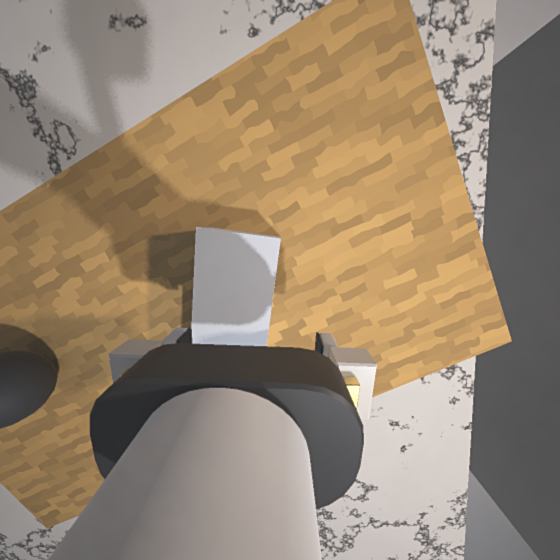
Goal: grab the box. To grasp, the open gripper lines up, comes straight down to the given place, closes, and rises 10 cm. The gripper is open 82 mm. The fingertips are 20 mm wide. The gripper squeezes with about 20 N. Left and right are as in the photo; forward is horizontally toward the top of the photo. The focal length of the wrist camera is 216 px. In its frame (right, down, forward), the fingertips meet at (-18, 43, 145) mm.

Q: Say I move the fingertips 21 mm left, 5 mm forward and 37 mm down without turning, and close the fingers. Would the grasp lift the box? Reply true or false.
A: true

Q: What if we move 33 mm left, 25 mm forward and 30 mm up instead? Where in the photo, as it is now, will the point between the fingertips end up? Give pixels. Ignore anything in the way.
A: (180, 328)

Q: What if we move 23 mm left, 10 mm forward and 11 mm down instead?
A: (223, 322)
